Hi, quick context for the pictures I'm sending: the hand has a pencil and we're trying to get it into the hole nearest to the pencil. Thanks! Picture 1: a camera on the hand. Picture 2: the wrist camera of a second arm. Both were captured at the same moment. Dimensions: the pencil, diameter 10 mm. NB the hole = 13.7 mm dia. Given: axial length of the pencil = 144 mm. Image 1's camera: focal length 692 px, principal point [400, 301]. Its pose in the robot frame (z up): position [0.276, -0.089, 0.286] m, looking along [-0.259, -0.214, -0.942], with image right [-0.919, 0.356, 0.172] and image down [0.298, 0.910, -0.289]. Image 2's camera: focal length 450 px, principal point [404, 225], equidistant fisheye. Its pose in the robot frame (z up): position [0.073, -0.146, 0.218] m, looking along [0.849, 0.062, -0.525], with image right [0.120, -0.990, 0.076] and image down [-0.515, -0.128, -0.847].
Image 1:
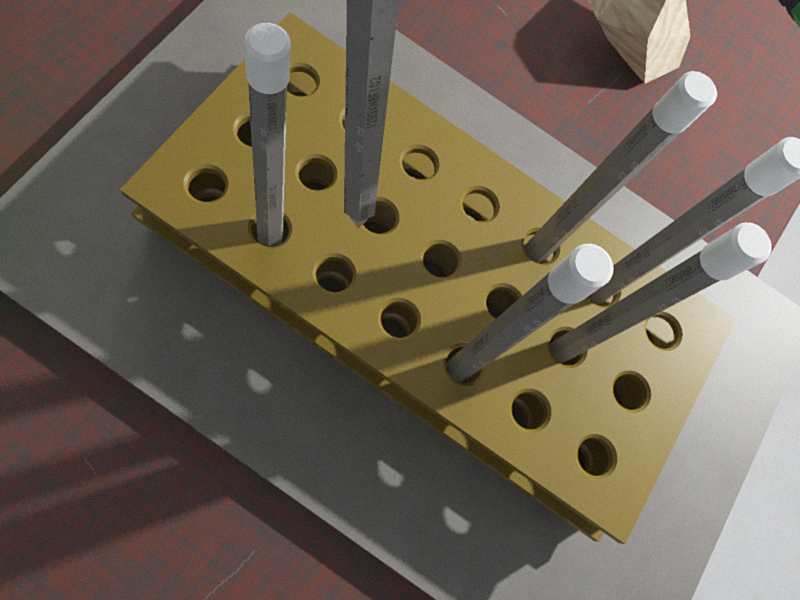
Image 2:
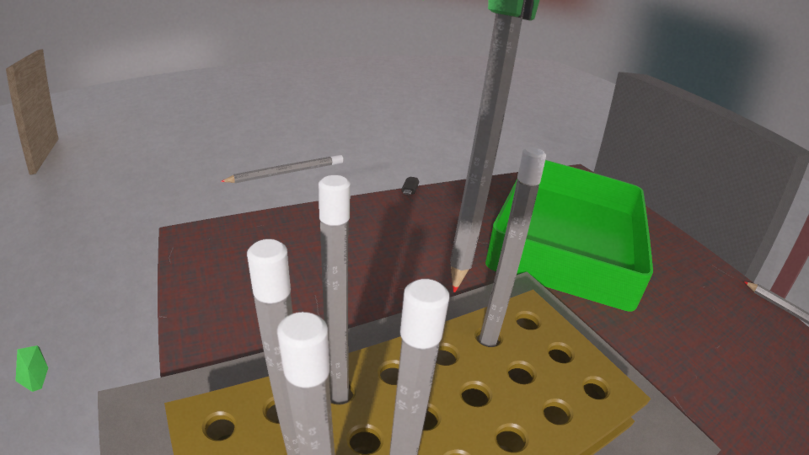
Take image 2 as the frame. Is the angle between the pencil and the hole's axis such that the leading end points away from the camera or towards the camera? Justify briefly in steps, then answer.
If it were straight, the pencil would be seen about 51° from end-on
It's seen about 56° from end-on
Its back end leans 56 - 51 = 5° away from the camera, so its leading end points towards the camera
Final answer: Towards
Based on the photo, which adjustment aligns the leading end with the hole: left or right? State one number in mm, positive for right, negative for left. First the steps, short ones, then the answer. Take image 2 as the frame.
Leading end at [454, 291], hole at [444, 353]
Gap along the axis ≈ 44.6 mm
Pushed straight in, it lands at [441, 358]
Its miss has a component of 2.1 px left
Scale that way ≈ 1.97 px/mm
Offset = 2.1 / 1.97 = 1.1 mm
Final answer: 1.1
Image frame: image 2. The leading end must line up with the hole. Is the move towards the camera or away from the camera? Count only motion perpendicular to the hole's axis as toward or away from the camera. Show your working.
Image 2: leading end at [454, 291], hole at [444, 353]
Image 1: leading end at [358, 226], hole at [334, 273]
Let g be the gap along the axis, d the offset away from image 2's camera, and s the offset to the right in image 2
s ≈ -1.1 mm
In image 2 it looks 27.8 mm out along the axis: 0.68 g + 0.73 d = 27.8
In image 1 it looks 3.5 mm across the axis (right is positive): -0.89 d - 0.47 s = 3.5
Solving: g = 44.5 mm, d = -3.4 mm
Final answer: Away
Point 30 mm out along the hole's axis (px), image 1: [342, 243]
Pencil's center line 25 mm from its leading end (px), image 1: [360, 188]
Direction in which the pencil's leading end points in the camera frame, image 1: [-0.08, 0.30, 0.95]
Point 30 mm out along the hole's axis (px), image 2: [452, 311]
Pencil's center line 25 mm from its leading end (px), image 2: [465, 242]
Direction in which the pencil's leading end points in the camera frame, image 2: [-0.12, 0.88, 0.46]
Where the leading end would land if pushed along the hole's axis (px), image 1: [344, 274]
